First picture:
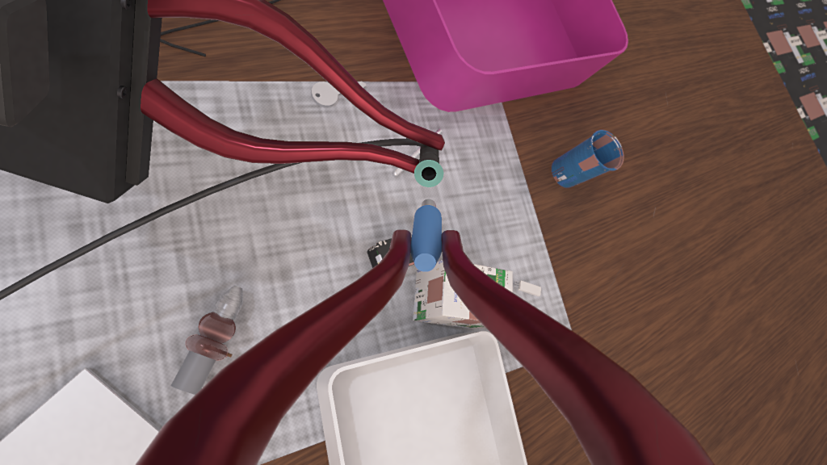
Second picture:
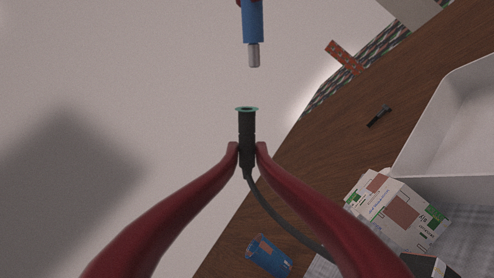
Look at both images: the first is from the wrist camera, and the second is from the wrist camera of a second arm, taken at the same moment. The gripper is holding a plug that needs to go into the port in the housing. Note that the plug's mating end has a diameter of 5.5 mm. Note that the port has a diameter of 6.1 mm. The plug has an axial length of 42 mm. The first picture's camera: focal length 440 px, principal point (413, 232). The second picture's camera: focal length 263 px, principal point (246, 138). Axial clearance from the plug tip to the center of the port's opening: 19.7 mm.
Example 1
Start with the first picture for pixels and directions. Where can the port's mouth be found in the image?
(428, 173)
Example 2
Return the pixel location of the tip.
(428, 205)
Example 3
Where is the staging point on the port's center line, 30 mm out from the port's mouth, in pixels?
(427, 207)
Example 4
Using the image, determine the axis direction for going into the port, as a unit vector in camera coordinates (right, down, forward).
[0.04, -0.51, 0.86]
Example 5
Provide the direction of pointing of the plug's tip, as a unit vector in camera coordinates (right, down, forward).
[0.05, -0.46, 0.89]
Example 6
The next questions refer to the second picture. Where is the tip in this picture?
(254, 67)
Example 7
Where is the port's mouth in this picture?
(246, 108)
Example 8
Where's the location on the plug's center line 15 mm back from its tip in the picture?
(253, 33)
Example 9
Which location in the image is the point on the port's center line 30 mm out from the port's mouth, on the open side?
(246, 44)
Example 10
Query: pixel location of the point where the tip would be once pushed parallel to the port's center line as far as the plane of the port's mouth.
(254, 108)
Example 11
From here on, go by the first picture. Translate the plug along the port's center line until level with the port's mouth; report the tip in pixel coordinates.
(429, 183)
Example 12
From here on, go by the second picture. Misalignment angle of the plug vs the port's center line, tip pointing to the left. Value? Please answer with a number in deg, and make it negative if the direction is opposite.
-3
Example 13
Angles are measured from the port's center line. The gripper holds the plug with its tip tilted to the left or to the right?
The tip is tilted to the right.
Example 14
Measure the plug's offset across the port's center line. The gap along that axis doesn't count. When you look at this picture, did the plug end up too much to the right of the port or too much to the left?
right
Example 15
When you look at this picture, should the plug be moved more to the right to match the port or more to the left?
left
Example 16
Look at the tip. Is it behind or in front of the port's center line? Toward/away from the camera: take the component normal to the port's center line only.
Behind
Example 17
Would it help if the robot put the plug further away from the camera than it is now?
No
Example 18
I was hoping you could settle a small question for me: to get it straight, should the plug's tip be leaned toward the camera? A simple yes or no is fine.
Yes
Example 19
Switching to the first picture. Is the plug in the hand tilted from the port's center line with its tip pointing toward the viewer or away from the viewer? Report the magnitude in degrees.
Away, 3°
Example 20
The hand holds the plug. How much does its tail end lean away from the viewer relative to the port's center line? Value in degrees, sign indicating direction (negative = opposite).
-3
